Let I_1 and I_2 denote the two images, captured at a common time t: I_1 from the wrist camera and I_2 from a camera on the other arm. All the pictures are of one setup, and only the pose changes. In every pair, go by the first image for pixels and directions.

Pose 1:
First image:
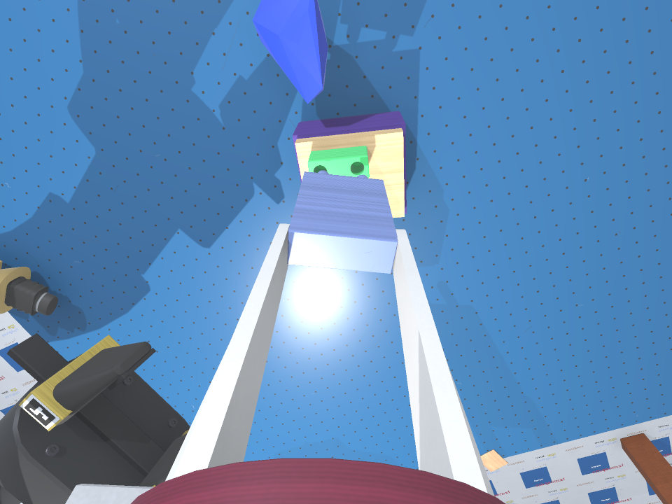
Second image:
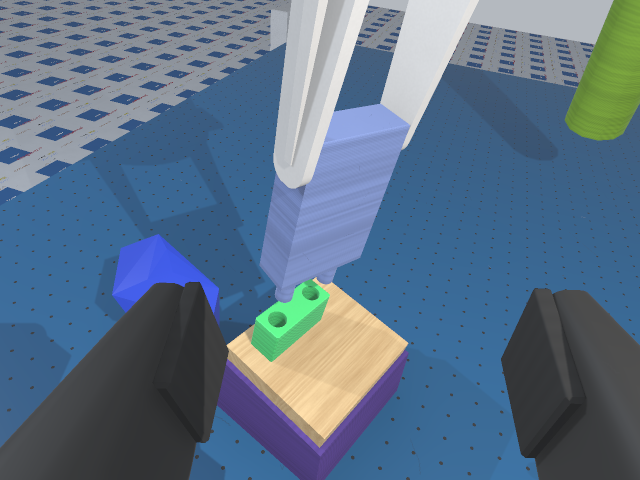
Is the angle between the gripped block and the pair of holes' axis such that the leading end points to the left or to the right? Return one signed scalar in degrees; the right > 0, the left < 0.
-1
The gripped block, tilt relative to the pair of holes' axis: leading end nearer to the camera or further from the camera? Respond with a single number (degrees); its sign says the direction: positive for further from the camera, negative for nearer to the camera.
2
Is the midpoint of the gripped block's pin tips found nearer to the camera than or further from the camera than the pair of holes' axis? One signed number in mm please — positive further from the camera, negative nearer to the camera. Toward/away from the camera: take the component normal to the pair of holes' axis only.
0.2
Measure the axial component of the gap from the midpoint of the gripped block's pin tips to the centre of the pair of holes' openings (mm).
11.6 mm

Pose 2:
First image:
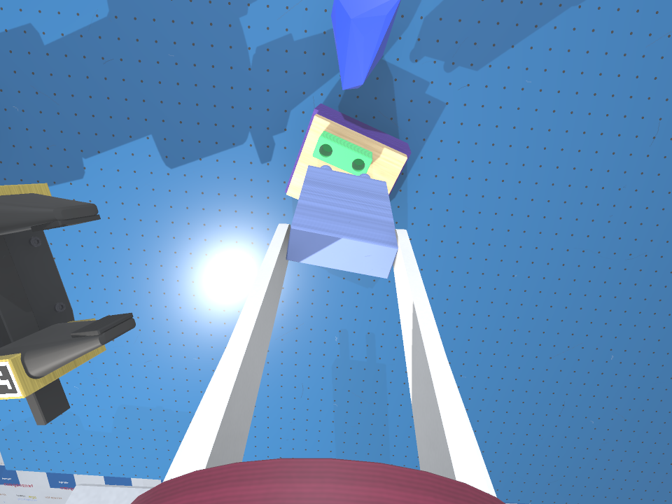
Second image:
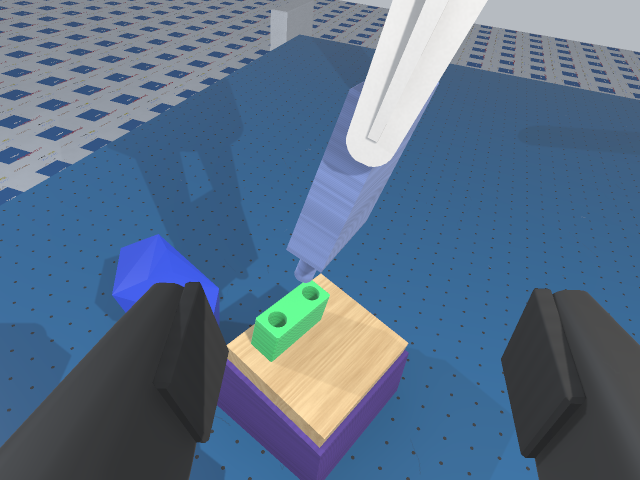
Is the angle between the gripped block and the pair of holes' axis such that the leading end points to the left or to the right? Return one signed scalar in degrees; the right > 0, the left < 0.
-3
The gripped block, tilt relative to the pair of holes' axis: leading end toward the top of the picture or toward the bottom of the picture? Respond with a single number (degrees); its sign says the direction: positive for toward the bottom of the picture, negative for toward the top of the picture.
-5
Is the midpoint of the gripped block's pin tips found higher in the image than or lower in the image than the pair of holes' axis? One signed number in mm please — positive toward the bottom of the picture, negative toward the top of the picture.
3.0
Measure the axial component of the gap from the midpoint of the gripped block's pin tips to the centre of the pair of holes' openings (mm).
26.9 mm

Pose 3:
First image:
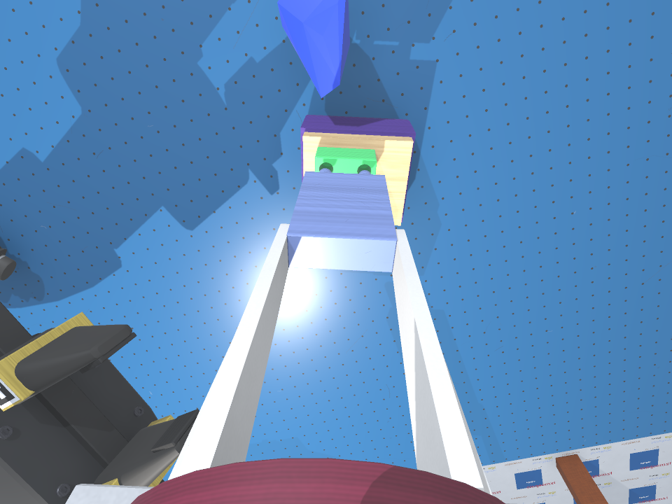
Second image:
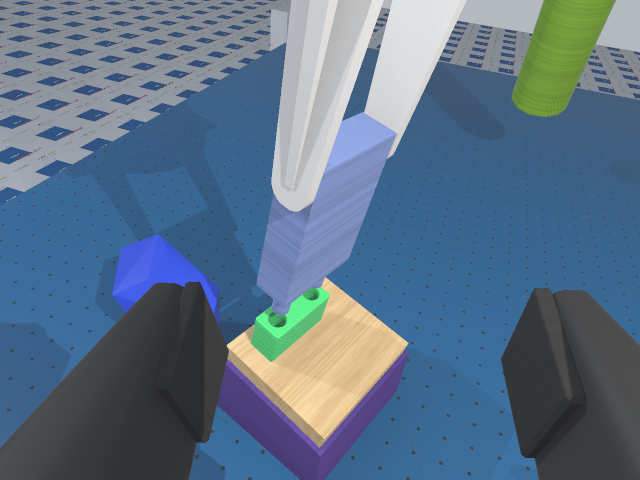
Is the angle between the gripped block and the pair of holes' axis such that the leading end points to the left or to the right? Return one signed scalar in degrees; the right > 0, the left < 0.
0
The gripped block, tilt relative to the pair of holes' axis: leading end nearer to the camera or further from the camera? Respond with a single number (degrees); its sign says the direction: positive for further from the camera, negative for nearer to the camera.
0
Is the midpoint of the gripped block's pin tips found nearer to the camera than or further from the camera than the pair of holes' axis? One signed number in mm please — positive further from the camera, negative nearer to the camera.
0.0
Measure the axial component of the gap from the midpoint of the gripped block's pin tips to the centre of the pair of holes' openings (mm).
7.6 mm

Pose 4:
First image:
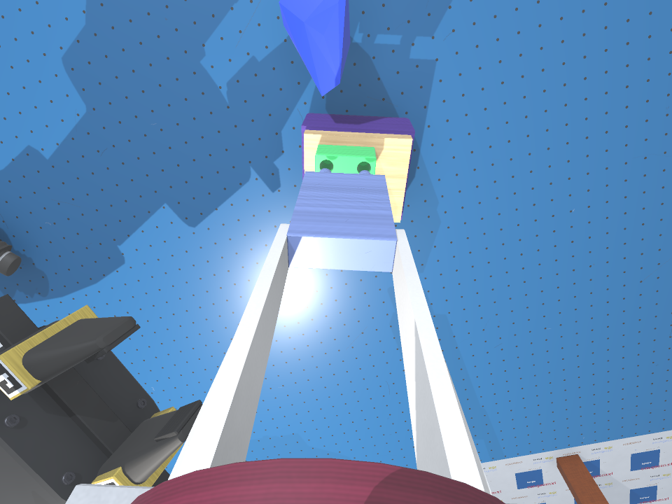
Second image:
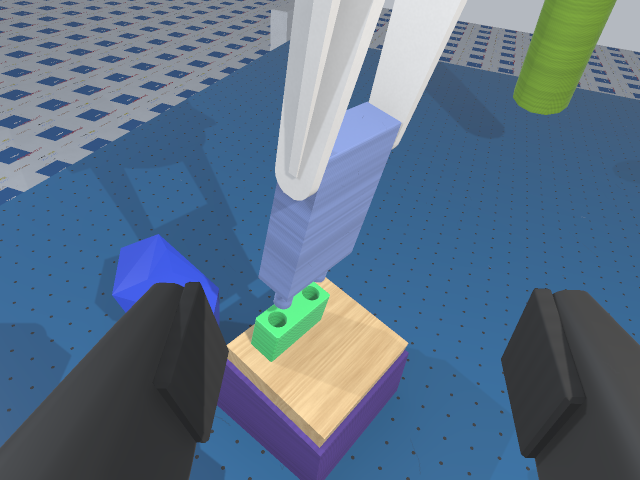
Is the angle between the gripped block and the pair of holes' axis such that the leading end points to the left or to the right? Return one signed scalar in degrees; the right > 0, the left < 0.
0
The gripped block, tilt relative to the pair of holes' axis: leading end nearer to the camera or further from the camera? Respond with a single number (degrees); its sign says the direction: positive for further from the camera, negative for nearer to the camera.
0
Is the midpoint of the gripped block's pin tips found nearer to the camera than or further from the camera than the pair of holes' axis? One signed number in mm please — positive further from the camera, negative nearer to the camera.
0.2
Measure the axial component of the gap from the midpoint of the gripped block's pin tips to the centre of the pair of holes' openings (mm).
11.6 mm

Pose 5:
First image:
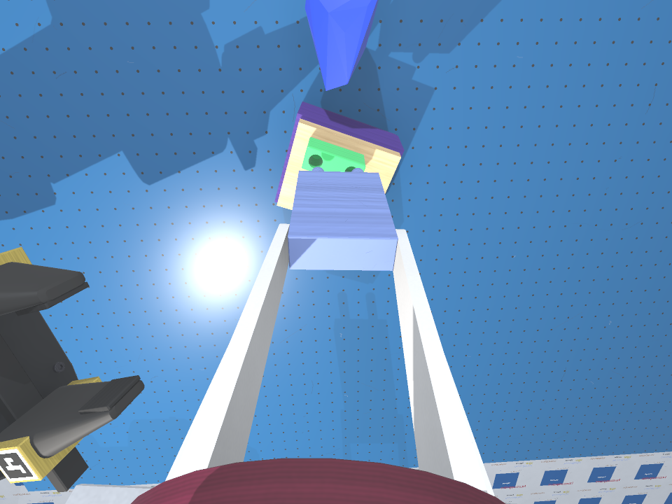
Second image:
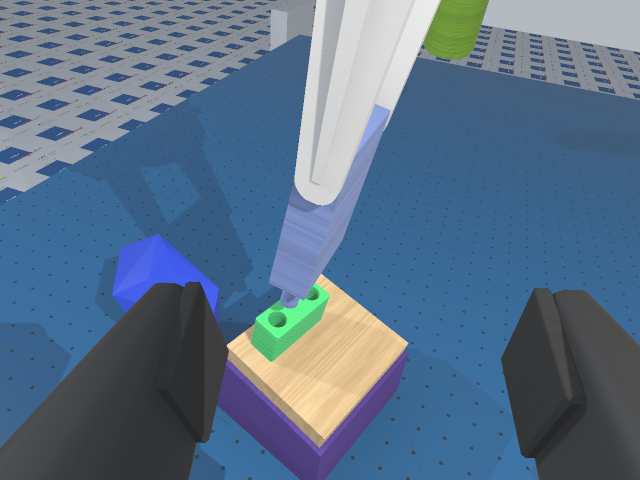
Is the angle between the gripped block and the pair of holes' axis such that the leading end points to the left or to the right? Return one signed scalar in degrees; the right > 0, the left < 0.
-2
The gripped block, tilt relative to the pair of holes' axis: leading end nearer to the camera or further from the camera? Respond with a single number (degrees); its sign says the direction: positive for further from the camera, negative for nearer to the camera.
0
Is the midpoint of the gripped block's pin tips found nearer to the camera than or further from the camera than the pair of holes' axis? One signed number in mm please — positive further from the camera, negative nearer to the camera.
-0.9
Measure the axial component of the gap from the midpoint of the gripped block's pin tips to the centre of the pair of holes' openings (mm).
11.0 mm
